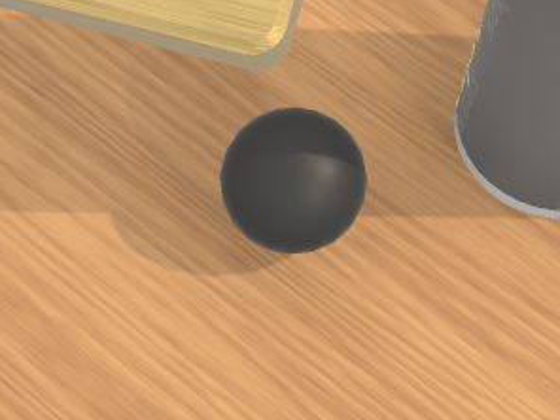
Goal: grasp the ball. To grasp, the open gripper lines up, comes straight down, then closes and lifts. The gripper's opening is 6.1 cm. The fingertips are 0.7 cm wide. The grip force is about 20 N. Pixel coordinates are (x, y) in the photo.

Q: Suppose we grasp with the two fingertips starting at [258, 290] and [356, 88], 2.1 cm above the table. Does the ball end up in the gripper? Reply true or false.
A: true
